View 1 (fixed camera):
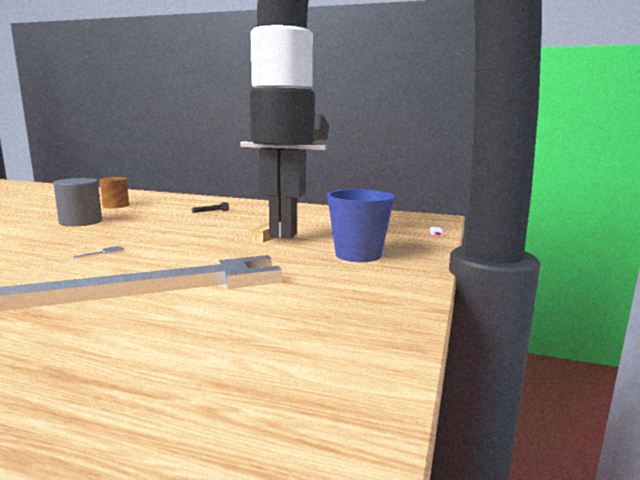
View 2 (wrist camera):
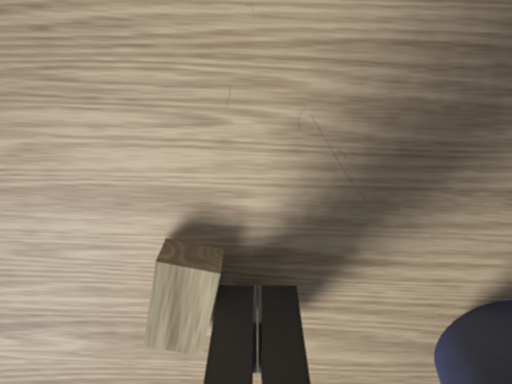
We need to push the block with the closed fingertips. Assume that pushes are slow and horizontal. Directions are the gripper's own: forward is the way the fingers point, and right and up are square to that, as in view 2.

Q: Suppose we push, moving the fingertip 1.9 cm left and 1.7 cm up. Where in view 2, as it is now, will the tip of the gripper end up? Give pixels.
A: [208, 273]

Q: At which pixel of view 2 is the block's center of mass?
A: [183, 297]

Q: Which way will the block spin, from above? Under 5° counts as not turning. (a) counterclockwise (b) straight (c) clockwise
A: a
